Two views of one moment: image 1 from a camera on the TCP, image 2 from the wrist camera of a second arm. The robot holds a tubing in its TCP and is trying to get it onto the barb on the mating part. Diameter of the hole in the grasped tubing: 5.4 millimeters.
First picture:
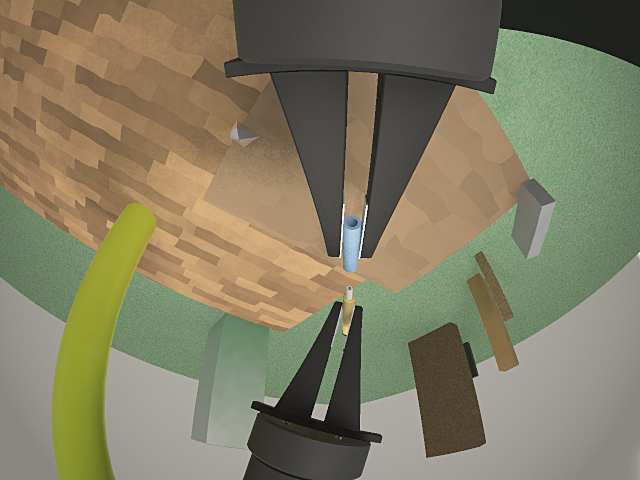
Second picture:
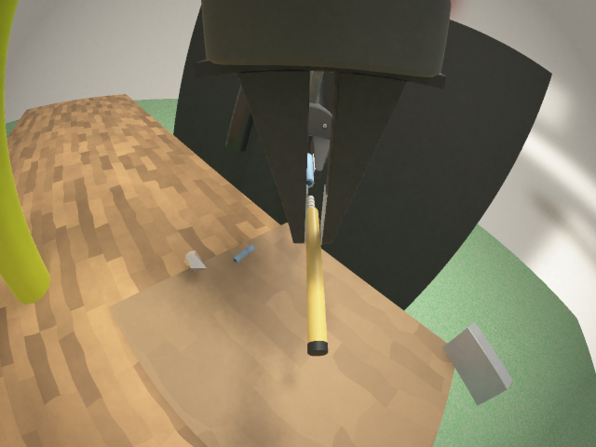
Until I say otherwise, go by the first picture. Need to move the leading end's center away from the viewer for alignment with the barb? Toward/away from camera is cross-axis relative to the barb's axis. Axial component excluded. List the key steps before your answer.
The first picture: leading end at (350, 266), barb at (349, 288)
The second picture: leading end at (308, 183), barb at (310, 197)
Let g be the gap along the axis, d the offset away from the first picture's camera, and s the offset to the right in the first picture
s ≈ -0.3 mm
In the first picture it looks 13.1 mm out along the axis: 0.44 g + 0.9 d = 13.1
In the second picture it looks 11.3 mm out along the axis: 0.62 g - 0.76 d - 0.2 s = 11.3
Solving: g = 22.5 mm, d = 3.6 mm
Final answer: No
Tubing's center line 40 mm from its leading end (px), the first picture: (352, 224)
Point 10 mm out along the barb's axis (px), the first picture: (349, 281)
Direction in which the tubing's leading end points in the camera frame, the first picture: [0.07, 0.59, 0.81]
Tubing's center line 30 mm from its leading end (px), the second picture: (307, 163)
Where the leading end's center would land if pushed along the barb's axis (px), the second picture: (309, 201)
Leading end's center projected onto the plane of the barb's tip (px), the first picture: (349, 283)
